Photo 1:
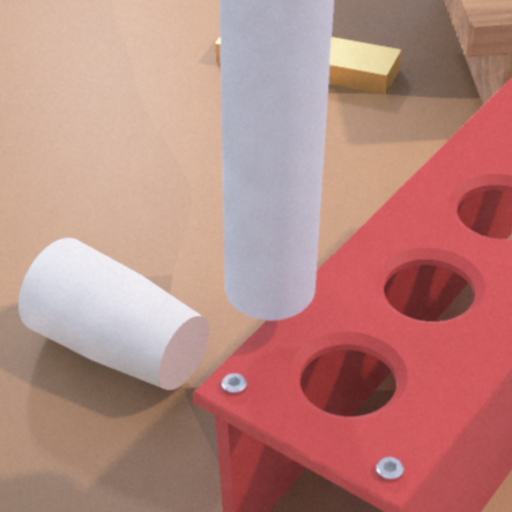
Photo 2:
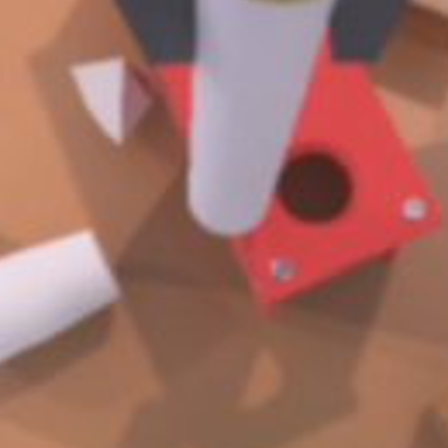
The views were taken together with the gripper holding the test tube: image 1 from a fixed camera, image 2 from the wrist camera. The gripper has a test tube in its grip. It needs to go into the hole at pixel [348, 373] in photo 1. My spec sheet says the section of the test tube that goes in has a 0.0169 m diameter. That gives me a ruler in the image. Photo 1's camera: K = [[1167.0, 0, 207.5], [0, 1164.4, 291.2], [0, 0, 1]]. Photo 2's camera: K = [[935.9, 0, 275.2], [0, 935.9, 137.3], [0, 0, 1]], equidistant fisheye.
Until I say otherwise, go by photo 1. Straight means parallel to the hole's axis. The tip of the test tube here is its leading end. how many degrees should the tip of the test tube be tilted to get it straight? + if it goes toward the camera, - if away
+3°
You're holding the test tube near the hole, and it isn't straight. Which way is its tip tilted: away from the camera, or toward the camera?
away
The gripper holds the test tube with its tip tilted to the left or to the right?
The tip is tilted to the left.
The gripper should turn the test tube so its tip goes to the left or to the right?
So the tip goes to the right.
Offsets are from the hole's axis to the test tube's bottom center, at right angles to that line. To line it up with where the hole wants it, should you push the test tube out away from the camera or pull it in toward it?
Pull in
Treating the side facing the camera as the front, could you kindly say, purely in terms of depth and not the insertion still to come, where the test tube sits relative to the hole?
Behind it
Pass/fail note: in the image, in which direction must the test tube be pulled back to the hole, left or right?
Right
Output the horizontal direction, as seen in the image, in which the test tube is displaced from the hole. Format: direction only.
left
